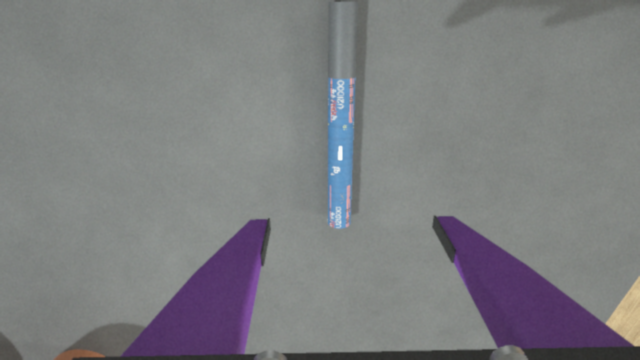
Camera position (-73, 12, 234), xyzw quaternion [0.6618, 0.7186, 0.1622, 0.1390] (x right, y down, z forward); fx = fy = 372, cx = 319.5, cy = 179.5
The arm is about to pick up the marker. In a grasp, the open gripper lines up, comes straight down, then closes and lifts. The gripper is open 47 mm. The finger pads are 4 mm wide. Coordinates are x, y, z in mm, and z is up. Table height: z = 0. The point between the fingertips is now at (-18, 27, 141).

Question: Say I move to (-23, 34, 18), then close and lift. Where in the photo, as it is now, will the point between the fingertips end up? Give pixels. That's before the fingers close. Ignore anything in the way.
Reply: (344, 107)

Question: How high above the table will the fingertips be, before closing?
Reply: 18 mm

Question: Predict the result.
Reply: The fingers miss it, and close on air.

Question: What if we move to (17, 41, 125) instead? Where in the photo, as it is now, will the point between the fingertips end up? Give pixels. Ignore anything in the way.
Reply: (372, 285)

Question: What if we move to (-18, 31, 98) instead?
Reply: (352, 166)

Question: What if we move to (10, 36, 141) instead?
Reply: (370, 299)

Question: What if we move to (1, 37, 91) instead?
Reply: (359, 202)

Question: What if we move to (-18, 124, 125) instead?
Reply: (628, 216)

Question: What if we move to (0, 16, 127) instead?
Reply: (308, 245)

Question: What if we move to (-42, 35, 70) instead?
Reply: (361, 93)
